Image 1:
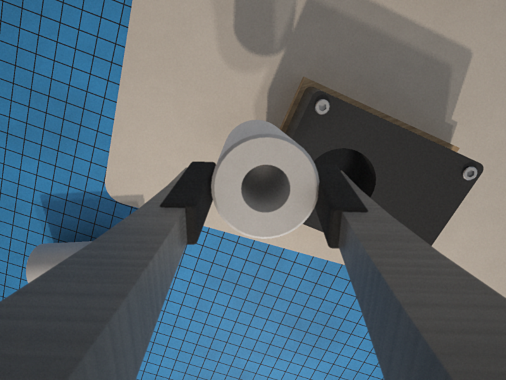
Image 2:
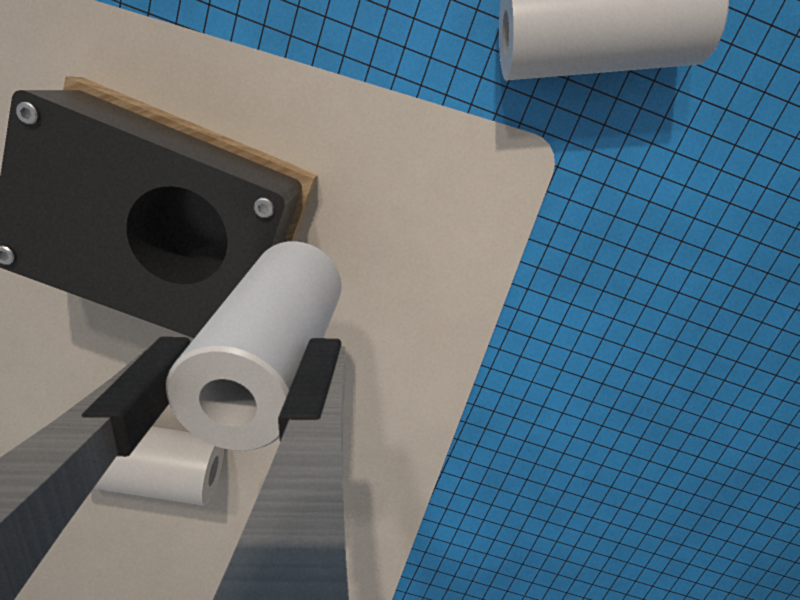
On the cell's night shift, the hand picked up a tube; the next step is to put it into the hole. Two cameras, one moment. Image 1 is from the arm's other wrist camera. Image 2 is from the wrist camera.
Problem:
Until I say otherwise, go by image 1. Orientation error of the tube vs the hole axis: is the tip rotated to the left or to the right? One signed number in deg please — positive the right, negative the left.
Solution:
-5
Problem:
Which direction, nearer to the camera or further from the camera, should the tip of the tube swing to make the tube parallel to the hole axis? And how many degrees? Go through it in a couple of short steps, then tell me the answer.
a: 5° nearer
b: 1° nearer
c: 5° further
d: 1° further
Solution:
If it were straight, the tube would be seen about 14° from end-on
It's seen about 9° from end-on
Its tail end leans 14 - 9 = 5° nearer to the camera, so its tip points further from the camera
Final answer: a
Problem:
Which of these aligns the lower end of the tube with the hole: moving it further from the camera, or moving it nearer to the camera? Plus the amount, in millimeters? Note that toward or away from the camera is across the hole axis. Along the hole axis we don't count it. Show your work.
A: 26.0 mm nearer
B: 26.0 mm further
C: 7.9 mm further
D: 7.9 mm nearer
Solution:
Image 1: tip at (256, 153), hole at (340, 182)
Image 2: tip at (297, 282), hole at (177, 236)
Let g be the gap along the axis, d the offset away from image 1's camera, and s the offset to the right in image 1
s ≈ -30.1 mm
In image 1 it looks -28.7 mm out along the axis: 0.38 g + 0.89 d + 0.23 s = -28.7
In image 2 it looks -20.7 mm out along the axis: 0.46 g - 0.16 d + 0.88 s = -20.7
Solving: g = 3.5 mm, d = -26.0 mm
Final answer: B
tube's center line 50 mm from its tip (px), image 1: (263, 179)
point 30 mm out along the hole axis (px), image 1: (357, 210)
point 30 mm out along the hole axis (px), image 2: (130, 266)
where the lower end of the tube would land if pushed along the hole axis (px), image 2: (299, 279)
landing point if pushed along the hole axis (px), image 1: (256, 151)
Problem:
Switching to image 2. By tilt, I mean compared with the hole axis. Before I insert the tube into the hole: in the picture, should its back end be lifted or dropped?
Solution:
Lifted
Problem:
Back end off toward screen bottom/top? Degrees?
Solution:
Toward screen bottom, 6°
